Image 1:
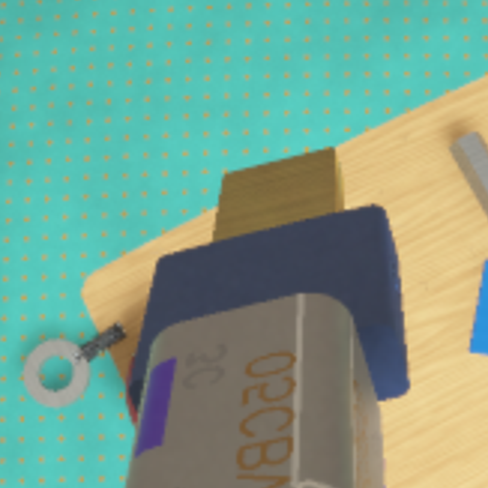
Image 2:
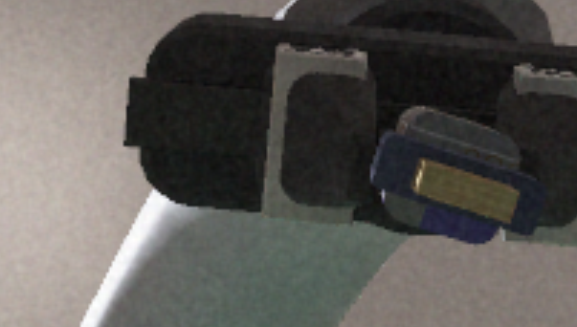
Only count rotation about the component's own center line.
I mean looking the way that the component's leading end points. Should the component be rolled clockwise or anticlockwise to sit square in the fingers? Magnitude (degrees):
Clockwise, 13°
